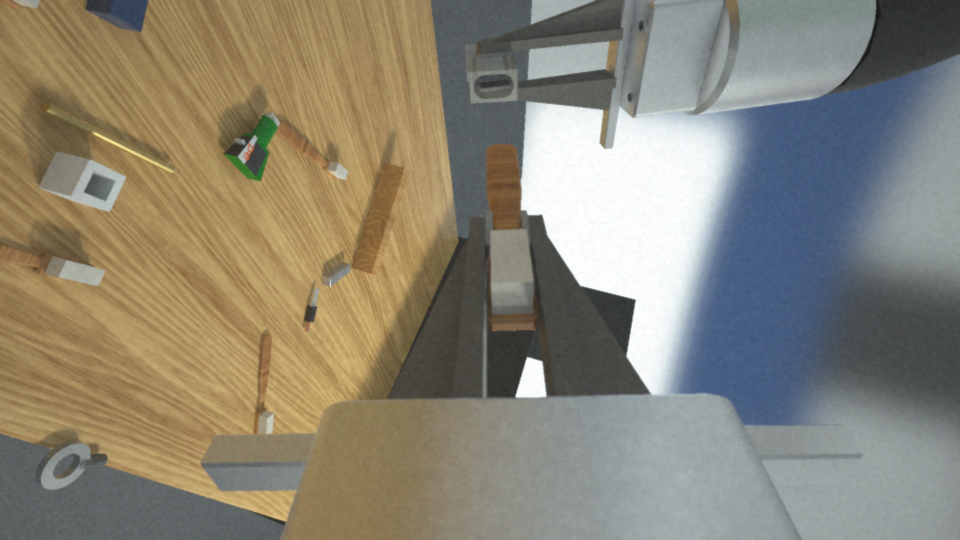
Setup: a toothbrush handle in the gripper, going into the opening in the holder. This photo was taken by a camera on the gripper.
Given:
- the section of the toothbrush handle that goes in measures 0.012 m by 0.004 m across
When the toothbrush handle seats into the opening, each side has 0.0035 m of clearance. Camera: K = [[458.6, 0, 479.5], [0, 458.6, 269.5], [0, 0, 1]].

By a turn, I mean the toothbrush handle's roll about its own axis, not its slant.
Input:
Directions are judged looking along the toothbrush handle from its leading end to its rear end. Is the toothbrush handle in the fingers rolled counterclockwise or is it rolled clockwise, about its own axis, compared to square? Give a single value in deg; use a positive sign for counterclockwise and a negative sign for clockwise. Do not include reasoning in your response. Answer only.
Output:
0

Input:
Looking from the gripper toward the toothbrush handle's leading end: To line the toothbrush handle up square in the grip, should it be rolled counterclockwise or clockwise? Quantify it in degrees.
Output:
0°

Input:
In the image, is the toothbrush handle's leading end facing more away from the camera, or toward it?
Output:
away
